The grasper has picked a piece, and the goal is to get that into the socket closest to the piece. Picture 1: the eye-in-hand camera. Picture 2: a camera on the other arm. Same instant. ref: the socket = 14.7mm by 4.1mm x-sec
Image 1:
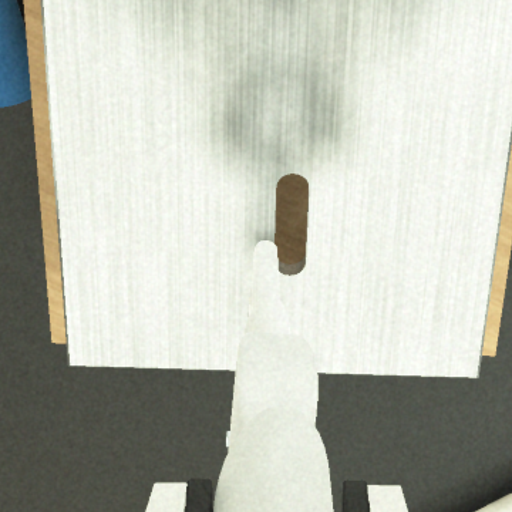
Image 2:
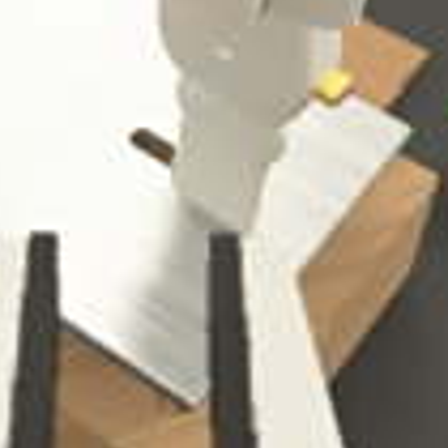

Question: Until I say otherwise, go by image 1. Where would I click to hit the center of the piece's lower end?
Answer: (262, 283)
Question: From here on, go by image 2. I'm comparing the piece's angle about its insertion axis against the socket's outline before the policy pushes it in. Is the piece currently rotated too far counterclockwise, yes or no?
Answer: No.
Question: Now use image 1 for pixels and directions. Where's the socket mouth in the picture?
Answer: (291, 225)
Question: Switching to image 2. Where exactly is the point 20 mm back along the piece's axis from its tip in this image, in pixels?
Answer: (232, 100)
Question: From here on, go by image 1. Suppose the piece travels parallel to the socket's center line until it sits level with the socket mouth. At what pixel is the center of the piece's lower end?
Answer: (262, 282)
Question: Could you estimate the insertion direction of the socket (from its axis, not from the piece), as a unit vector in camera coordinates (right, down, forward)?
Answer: [0.03, -0.51, 0.86]
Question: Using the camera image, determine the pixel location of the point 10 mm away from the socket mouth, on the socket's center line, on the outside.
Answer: (291, 267)
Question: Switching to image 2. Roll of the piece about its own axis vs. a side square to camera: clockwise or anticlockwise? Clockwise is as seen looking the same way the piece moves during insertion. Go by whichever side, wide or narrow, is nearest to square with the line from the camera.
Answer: Clockwise
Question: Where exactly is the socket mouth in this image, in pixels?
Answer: (174, 158)
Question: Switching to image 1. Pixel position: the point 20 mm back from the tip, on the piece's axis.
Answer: (265, 377)
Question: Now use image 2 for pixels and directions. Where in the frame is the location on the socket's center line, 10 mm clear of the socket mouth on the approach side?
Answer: (181, 109)
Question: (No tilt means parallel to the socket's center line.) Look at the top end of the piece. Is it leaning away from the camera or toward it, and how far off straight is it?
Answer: Away from the camera, 2 degrees
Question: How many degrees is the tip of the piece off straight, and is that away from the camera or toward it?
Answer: 2°, toward the camera
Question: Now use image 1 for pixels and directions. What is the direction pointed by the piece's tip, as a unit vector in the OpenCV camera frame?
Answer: [-0.01, -0.51, 0.86]
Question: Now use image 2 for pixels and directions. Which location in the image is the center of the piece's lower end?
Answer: (212, 204)
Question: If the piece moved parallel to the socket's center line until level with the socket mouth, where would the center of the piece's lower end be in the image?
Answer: (211, 205)
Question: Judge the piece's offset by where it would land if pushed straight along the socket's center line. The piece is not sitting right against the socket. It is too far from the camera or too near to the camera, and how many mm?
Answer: Too near to the camera, by 7.0 mm.
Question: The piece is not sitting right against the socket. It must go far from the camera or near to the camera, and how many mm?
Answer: Far from the camera, by 7.0 mm.
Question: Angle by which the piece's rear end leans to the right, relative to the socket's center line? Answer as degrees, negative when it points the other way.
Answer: 1
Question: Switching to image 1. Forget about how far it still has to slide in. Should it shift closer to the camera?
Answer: Yes
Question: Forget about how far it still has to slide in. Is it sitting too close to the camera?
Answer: No
